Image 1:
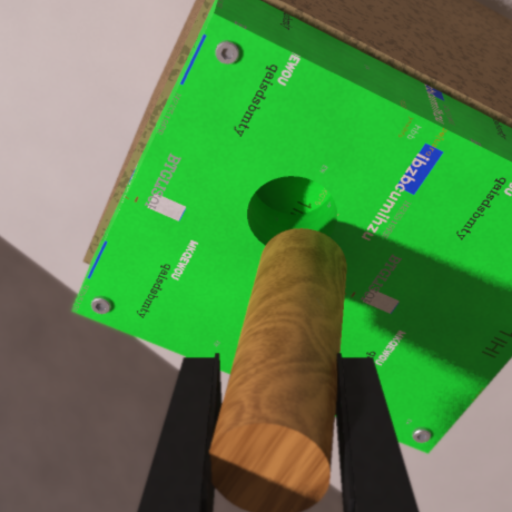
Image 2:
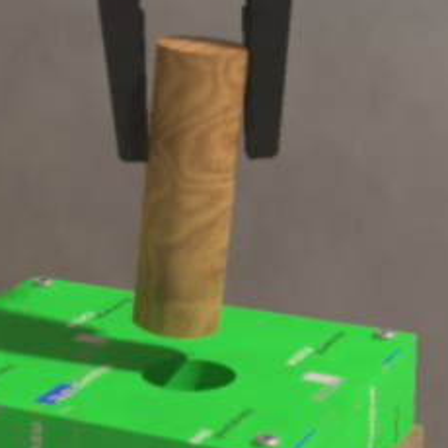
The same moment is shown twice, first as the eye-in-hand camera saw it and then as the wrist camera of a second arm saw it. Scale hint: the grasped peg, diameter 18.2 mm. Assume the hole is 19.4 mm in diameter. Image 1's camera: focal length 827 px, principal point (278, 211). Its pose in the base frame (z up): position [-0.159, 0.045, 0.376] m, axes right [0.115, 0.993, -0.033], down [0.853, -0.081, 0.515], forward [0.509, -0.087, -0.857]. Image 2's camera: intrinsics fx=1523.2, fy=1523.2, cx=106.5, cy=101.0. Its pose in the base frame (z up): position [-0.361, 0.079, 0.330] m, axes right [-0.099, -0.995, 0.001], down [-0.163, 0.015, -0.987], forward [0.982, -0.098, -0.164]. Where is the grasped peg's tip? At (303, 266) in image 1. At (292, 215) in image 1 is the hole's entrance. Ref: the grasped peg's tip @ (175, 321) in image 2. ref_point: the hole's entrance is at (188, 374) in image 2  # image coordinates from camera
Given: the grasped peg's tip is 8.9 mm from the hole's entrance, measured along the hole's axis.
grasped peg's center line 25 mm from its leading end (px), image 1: (291, 337)
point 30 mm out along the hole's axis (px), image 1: (289, 300)
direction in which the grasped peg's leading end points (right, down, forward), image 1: [0.11, -0.45, 0.88]
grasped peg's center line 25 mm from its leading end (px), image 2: (186, 206)
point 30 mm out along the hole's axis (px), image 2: (190, 231)
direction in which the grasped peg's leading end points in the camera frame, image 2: [-0.08, 0.97, 0.23]
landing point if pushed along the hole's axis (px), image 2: (175, 363)
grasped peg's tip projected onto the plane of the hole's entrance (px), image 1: (303, 243)
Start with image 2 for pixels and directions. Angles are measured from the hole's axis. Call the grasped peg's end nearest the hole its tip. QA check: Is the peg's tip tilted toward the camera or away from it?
The tip is tilted 4° away from the camera.
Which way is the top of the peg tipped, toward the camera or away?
toward
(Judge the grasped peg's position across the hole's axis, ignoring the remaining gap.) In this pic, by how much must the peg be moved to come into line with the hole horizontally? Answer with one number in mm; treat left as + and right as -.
-3 mm
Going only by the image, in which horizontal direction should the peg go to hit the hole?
Rightward
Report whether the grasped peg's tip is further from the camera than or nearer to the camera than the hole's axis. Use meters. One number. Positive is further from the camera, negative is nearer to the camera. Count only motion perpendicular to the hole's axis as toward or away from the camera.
+0.007
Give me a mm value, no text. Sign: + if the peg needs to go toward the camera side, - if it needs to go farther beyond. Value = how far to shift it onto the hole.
7
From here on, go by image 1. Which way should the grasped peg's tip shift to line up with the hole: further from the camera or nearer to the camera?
nearer
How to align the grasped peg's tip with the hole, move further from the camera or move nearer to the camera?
nearer
